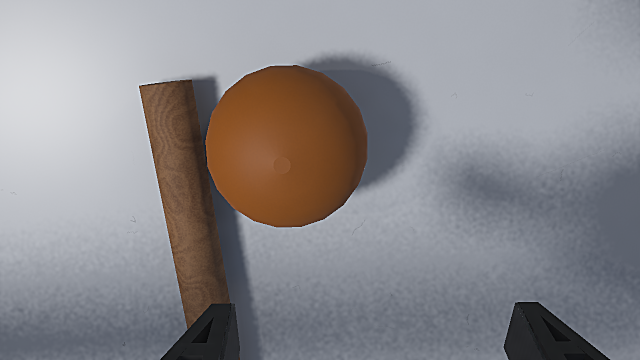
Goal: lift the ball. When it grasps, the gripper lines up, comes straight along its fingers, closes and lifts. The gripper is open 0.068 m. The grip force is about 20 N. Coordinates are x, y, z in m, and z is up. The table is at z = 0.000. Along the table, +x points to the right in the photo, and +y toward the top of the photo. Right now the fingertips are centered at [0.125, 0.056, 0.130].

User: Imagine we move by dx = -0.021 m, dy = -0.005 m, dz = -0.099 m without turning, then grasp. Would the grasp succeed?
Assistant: No.

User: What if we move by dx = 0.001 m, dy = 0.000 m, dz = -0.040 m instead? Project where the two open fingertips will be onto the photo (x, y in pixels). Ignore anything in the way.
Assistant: [259, 260] and [465, 259]

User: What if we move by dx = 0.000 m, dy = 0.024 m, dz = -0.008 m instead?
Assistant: [238, 224] and [506, 223]

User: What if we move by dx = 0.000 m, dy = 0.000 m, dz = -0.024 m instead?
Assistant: [250, 282] and [478, 281]

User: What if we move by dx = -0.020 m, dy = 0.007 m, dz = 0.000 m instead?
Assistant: [155, 302] and [430, 300]

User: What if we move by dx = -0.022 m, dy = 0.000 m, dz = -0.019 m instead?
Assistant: [170, 290] and [406, 289]

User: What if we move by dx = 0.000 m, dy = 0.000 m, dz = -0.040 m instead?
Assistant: [256, 260] and [463, 259]
